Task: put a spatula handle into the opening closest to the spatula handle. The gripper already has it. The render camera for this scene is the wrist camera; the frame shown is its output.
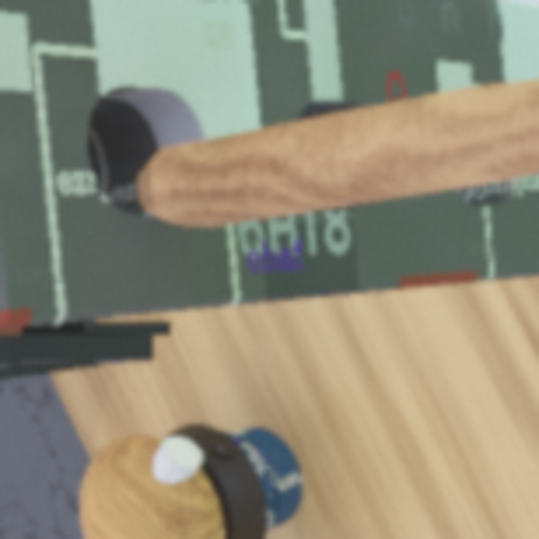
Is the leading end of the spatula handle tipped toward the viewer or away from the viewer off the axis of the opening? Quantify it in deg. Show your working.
If it were straight, the spatula handle would be seen about 50° from end-on
It's seen about 53° from end-on
Its tail end leans 53 - 50 = 3° away from the viewer, so its leading end points toward the viewer
Answer: 3° toward
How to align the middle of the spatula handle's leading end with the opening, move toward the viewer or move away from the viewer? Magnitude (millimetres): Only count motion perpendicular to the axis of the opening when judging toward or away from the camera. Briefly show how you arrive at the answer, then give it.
Leading end at (162, 192), opening at (150, 150)
Gap along the axis ≈ 3.5 mm
Pushed straight in, it lands at (138, 196)
Its miss has a component of 19.6 px toward the viewer
Scale that way ≈ 6.03 px/mm
Offset = 19.6 / 6.03 = 3.3 mm
Answer: 3.3 mm away
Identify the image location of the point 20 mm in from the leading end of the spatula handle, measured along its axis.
(319, 164)
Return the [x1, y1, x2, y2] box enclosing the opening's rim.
[87, 86, 208, 215]
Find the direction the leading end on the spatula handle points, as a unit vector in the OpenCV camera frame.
[-0.83, 0.08, 0.55]
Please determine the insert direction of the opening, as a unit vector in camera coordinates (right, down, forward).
[-0.80, 0.05, 0.59]
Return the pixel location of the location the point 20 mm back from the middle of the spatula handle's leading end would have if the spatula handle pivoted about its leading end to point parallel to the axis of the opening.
(313, 169)
